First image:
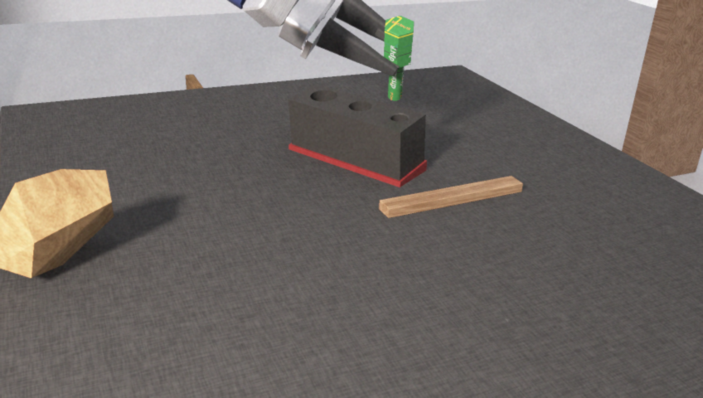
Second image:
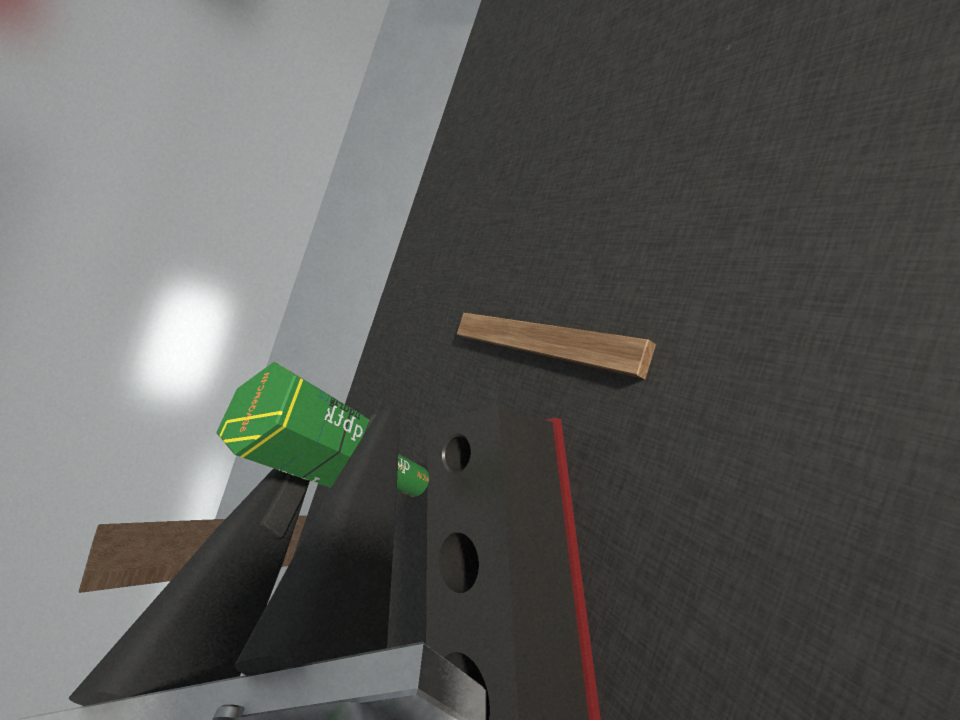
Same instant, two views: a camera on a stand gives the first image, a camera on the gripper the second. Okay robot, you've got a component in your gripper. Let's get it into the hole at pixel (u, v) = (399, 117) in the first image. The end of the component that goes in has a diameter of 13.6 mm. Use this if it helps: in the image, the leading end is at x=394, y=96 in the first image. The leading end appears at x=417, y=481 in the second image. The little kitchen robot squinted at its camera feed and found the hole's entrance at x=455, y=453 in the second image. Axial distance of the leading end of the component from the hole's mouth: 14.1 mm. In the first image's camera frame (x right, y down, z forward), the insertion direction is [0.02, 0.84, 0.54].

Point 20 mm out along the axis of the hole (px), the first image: x=399, y=98
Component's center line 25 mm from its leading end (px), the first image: x=396, y=76
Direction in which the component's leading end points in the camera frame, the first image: [0.00, 0.63, 0.78]
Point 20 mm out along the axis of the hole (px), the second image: x=425, y=449
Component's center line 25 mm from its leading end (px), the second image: x=383, y=465
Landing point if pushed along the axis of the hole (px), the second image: x=439, y=482
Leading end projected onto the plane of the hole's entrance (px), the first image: x=394, y=109
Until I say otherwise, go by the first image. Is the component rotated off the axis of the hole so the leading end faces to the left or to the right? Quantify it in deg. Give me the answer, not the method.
2 deg left
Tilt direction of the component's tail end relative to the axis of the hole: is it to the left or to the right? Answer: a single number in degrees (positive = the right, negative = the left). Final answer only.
+2
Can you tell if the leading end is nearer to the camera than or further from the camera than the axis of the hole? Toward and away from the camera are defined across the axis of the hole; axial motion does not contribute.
Further
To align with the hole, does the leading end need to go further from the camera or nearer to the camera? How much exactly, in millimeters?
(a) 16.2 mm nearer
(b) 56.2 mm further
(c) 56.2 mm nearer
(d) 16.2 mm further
a
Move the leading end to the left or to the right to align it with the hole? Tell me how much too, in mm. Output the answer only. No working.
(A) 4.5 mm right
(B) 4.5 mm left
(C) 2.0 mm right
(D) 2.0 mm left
A
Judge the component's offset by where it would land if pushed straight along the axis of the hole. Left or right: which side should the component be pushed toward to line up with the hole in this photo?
right
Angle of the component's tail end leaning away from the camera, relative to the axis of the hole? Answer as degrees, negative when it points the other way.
-18
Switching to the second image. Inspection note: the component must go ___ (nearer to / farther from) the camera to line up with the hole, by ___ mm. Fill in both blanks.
Nearer to, 9.3 mm
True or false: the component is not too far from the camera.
False
